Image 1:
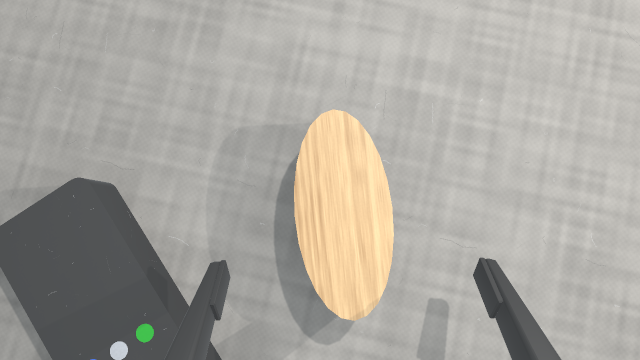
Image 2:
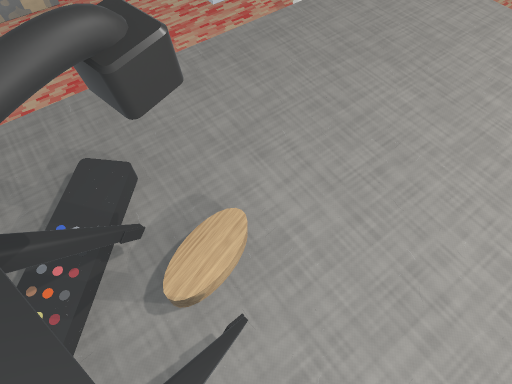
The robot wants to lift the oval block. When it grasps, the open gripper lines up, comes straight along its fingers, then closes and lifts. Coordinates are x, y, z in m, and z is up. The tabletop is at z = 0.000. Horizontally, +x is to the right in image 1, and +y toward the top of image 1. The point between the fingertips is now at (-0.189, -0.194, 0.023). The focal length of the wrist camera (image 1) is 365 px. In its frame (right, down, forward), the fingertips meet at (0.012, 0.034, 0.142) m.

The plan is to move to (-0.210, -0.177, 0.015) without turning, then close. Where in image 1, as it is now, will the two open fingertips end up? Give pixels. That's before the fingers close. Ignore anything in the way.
(184, 223) and (414, 221)

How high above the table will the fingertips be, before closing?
0.015 m

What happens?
It's held firmly, and lifts cleanly.

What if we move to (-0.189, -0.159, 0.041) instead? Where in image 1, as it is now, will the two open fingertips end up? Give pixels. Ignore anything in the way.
(218, 171) and (491, 168)

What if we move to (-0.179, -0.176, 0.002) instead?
(264, 220) and (477, 218)
